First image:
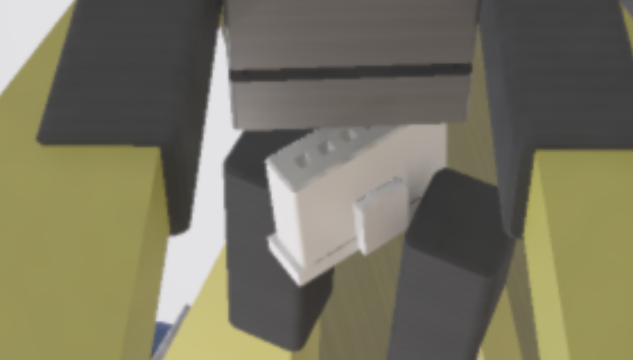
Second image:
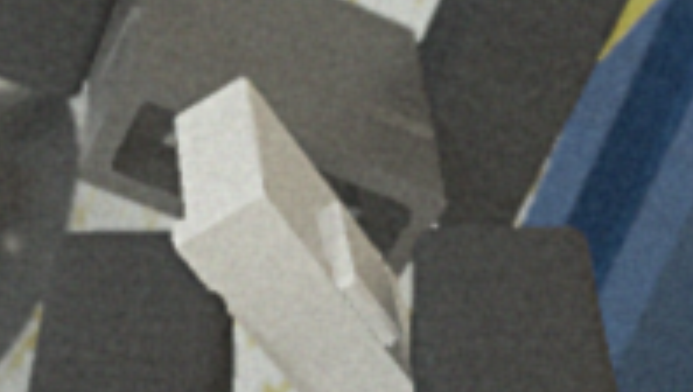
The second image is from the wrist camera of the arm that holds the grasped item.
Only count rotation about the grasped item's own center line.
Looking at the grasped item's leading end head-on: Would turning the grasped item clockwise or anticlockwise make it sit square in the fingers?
anticlockwise
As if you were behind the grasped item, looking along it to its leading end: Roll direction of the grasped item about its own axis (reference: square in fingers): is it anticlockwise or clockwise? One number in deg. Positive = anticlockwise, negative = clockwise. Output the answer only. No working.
30.9
